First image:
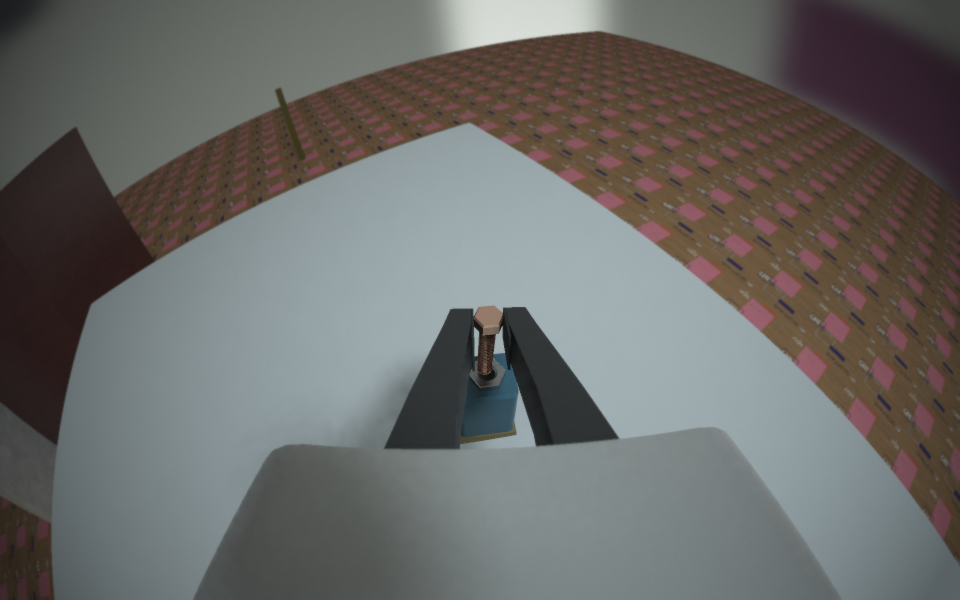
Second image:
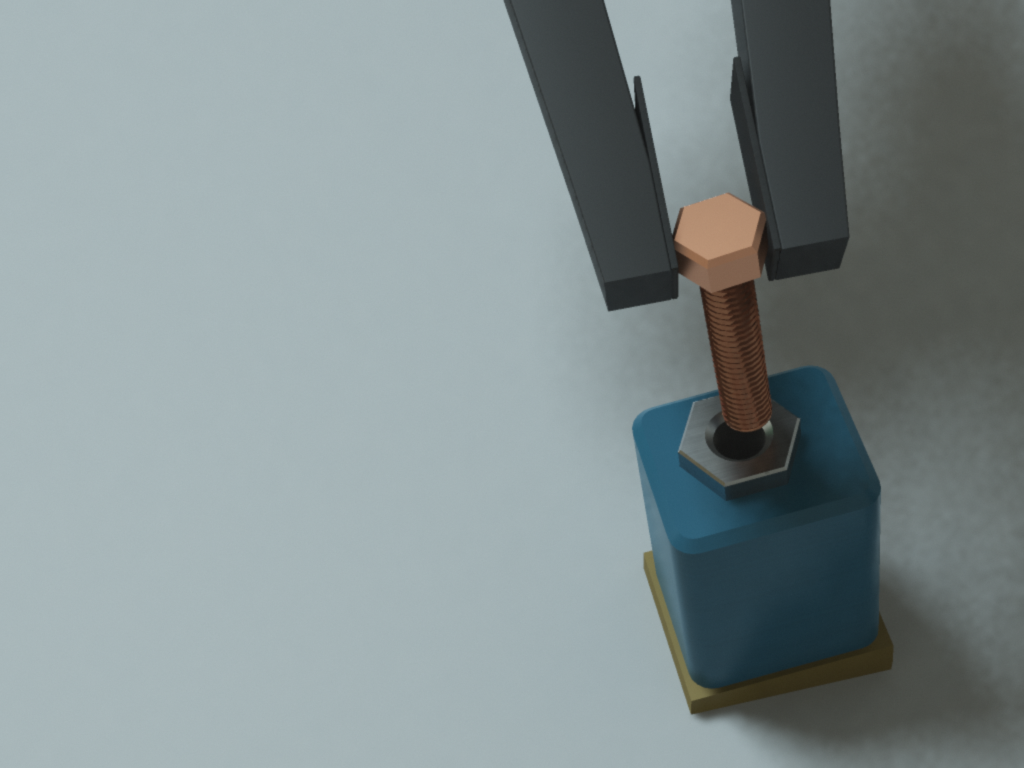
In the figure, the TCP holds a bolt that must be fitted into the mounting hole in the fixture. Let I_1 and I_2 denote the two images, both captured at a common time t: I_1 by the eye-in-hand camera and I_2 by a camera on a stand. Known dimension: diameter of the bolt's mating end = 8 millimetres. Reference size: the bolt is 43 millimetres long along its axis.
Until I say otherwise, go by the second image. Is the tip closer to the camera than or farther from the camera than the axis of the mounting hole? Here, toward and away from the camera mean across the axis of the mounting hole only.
Farther

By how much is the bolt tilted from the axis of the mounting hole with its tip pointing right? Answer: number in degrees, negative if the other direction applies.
3

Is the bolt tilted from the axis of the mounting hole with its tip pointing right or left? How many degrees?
Right, 3 degrees

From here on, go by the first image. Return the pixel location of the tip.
(484, 368)

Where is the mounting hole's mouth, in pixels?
(487, 372)

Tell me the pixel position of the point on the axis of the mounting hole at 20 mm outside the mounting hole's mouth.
(487, 350)

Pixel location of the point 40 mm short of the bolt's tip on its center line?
(488, 320)

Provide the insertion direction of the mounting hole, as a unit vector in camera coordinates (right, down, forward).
[0.01, 0.69, 0.73]

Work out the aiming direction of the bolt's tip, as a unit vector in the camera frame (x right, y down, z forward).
[-0.04, 0.68, 0.73]

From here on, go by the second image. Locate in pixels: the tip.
(747, 412)

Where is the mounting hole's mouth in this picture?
(739, 433)

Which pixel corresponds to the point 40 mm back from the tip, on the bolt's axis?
(720, 242)

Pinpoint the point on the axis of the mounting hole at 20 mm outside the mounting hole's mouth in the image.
(732, 355)

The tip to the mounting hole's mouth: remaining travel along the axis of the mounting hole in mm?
4 mm

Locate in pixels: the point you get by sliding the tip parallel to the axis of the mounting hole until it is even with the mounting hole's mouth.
(748, 429)

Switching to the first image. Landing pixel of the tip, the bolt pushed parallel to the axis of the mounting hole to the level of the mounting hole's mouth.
(484, 373)

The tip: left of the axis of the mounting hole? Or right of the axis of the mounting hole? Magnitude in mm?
Left, 2 mm

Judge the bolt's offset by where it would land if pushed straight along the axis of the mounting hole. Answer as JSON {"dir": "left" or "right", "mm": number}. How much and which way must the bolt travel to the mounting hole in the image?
{"dir": "right", "mm": 2}
